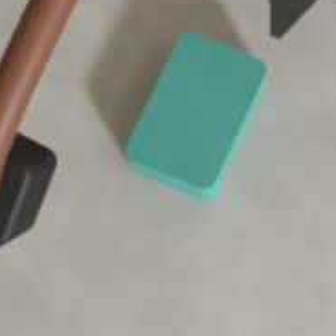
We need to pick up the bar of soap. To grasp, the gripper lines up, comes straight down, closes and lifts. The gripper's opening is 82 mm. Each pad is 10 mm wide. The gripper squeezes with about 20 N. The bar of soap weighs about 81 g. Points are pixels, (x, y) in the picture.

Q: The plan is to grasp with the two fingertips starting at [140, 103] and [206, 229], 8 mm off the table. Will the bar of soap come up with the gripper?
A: No
